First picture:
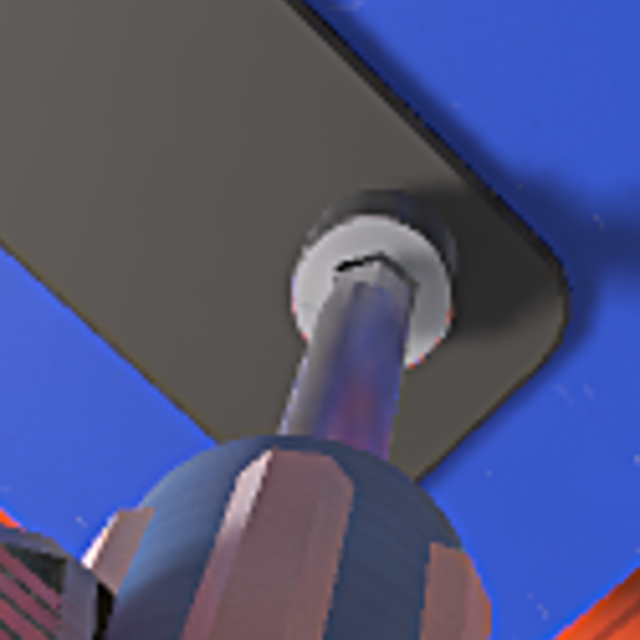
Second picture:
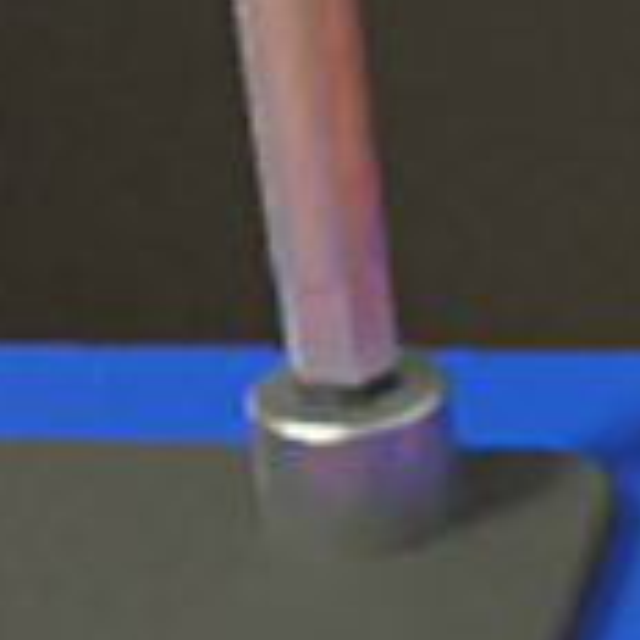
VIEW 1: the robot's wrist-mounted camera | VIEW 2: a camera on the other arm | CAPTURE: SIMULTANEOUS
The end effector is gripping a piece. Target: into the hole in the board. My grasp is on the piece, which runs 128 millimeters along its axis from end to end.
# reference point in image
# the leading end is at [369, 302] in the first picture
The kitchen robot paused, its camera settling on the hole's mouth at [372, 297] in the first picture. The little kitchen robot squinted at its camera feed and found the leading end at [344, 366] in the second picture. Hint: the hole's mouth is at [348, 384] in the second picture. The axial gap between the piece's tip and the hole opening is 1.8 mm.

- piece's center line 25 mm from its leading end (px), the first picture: [351, 374]
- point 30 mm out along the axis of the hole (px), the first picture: [349, 385]
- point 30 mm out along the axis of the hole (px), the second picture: [305, 57]
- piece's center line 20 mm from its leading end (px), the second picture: [316, 151]
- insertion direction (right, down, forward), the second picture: [0.10, 0.87, 0.49]
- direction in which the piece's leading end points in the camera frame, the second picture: [0.09, 0.87, 0.49]
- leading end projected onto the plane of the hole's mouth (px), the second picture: [346, 385]
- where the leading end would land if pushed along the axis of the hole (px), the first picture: [370, 298]
